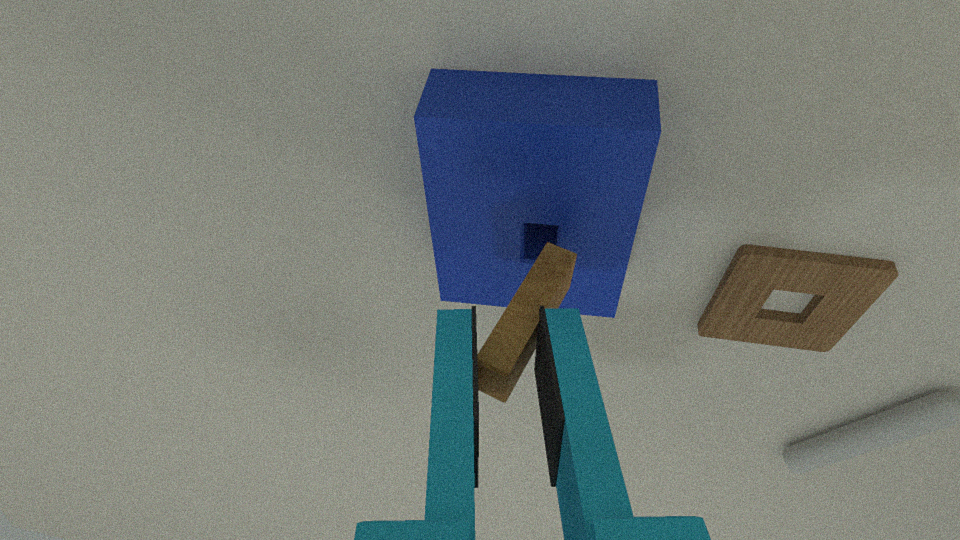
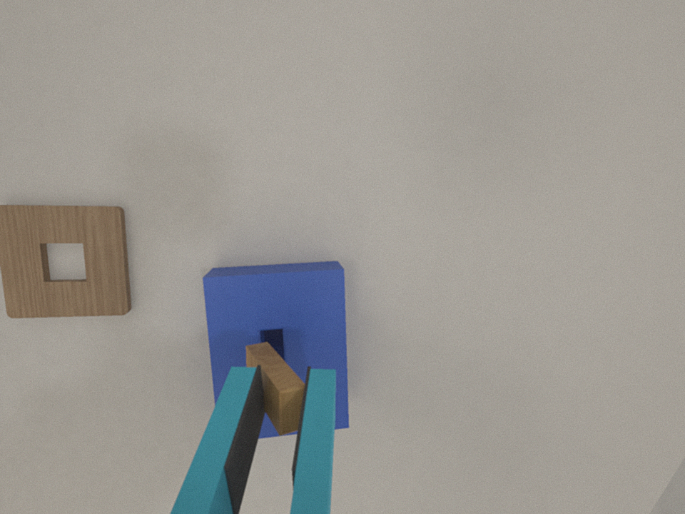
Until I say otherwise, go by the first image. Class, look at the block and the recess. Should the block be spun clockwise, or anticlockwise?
anticlockwise

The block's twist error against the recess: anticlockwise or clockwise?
The twist error is clockwise.

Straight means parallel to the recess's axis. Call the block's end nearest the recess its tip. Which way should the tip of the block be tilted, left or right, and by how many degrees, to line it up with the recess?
Left, 20 degrees

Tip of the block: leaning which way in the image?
Right

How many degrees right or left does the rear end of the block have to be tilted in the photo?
20° right.

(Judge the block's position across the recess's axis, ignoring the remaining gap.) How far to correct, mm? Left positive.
6.4 mm

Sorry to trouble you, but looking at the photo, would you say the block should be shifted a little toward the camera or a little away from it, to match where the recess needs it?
away

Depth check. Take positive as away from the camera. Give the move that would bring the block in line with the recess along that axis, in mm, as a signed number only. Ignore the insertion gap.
+1.8
